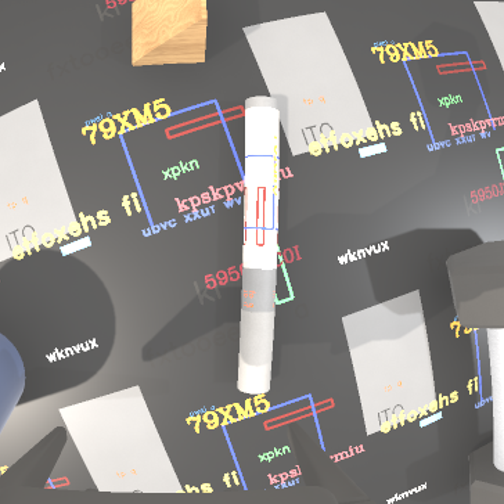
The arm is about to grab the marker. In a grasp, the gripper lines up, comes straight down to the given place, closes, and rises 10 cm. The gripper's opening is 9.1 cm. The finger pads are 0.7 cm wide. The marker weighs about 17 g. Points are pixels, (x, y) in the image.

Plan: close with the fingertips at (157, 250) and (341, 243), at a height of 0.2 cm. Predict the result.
It's held firmly, and lifts cleanly.
